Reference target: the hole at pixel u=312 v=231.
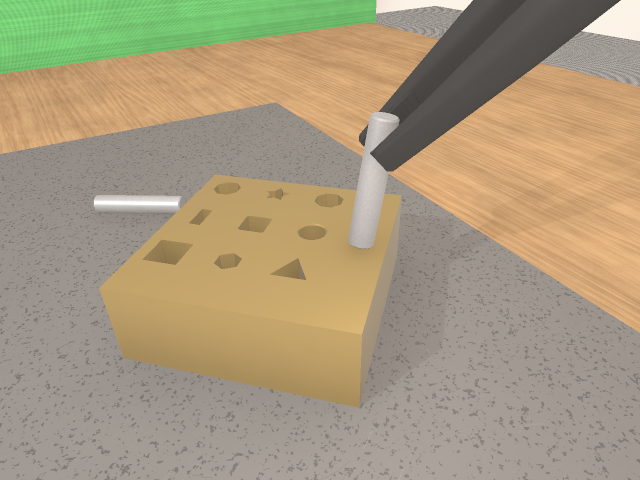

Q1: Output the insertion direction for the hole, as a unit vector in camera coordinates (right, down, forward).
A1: [0.01, 0.83, 0.55]
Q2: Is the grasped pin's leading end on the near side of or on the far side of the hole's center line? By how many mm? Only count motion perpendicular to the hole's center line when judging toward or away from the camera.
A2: near side, 12.6 mm
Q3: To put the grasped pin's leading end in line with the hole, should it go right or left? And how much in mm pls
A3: left, 22.1 mm
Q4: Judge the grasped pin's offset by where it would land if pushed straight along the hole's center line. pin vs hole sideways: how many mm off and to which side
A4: 22.1 mm, right
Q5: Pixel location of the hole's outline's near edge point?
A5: [311, 239]
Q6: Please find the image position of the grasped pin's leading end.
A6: [360, 242]
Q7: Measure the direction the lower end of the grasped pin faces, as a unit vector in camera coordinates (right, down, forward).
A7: [-0.13, 0.86, 0.49]
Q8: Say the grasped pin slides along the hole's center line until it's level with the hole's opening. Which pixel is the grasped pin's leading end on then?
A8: [360, 246]
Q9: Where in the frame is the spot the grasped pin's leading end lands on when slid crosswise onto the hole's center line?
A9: [312, 228]
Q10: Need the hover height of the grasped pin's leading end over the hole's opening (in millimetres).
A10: 1.9 mm
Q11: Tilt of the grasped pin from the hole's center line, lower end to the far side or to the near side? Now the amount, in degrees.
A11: near side, 4 deg
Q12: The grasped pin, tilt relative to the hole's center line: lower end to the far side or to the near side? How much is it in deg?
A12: near side, 4 deg
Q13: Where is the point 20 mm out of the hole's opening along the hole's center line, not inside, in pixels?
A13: [310, 193]
